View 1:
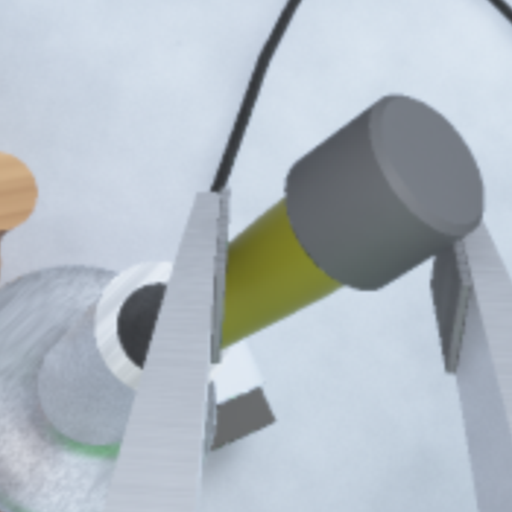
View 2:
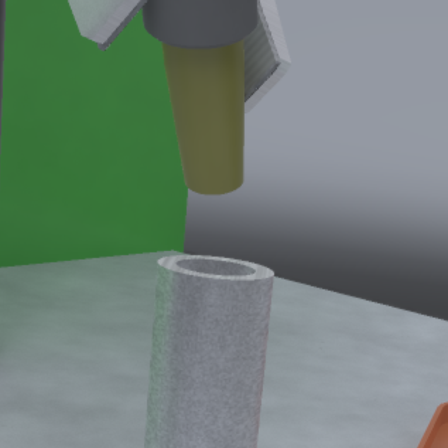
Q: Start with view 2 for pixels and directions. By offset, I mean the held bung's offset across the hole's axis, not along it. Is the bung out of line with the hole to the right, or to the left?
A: left
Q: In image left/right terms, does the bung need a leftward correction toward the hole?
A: No
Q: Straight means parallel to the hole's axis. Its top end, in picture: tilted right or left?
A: left
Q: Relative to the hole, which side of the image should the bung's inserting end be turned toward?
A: Left
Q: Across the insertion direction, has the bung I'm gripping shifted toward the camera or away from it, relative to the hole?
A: It has shifted away from the camera.
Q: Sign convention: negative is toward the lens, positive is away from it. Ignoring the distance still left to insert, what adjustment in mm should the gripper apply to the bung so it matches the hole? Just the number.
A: -2.3
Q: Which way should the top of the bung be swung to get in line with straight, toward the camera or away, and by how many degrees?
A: Away from the camera, 23°
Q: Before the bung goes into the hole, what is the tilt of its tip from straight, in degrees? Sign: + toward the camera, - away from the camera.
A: -23°
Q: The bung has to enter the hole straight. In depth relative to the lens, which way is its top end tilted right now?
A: Toward the lens
